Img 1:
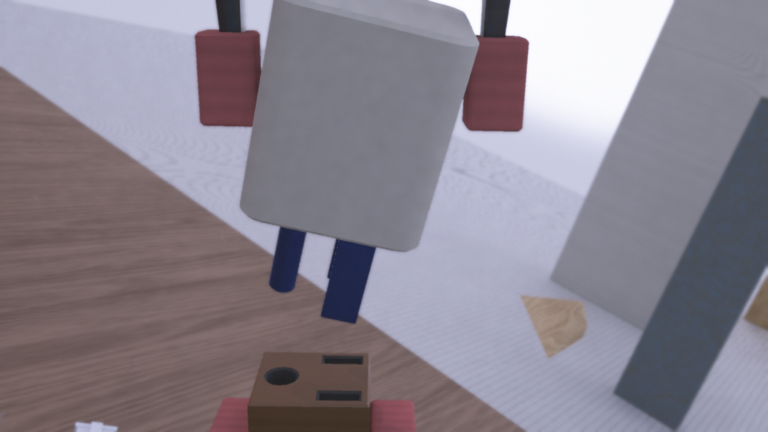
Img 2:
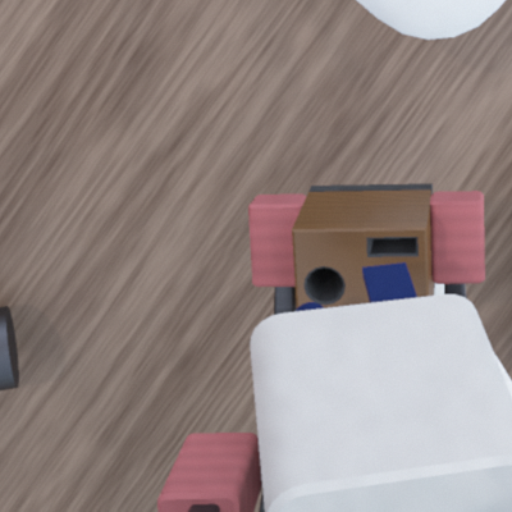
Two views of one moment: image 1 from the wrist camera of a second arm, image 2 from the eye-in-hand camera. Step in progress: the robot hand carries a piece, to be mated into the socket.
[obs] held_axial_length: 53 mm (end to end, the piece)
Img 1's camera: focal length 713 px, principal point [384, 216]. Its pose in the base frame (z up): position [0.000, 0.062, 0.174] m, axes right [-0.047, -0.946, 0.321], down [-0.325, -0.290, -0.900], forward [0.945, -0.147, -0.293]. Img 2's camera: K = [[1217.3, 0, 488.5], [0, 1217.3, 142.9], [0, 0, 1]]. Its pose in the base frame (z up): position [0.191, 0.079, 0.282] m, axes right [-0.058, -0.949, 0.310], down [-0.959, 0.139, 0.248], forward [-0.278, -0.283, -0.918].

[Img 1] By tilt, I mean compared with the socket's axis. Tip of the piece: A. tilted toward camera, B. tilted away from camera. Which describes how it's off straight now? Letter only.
B

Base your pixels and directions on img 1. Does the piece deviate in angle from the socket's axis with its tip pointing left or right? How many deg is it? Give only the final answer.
11° left

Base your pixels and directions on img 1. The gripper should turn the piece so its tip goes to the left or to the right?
So the tip goes to the right.

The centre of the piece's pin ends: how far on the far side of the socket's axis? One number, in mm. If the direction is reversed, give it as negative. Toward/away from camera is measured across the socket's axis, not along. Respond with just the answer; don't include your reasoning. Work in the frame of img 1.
2.5

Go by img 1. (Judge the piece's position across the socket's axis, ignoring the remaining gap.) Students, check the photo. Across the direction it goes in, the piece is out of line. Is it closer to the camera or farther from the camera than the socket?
Farther

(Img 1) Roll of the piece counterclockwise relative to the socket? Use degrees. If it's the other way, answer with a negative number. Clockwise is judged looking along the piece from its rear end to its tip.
0
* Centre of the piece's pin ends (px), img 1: [313, 293]
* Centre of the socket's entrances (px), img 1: [313, 376]
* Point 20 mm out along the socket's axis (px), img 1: [312, 277]
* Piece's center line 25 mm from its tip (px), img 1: [341, 171]
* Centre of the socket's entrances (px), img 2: [361, 285]
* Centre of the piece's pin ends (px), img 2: [350, 309]
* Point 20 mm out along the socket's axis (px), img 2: [348, 337]
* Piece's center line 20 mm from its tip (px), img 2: [368, 389]
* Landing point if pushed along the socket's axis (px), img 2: [360, 270]
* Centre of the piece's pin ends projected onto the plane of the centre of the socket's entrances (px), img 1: [314, 369]

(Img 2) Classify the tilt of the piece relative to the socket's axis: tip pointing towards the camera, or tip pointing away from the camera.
Towards

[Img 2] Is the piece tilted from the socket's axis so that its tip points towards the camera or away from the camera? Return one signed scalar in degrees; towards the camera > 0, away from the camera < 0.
5

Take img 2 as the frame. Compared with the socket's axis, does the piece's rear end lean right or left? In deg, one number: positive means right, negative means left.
14

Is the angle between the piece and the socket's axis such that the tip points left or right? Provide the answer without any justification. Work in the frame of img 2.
Left
